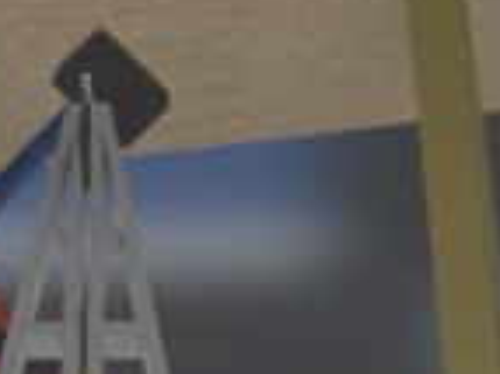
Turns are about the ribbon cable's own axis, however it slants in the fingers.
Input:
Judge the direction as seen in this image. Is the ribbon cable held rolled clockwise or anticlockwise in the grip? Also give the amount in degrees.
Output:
anticlockwise, 6.8°
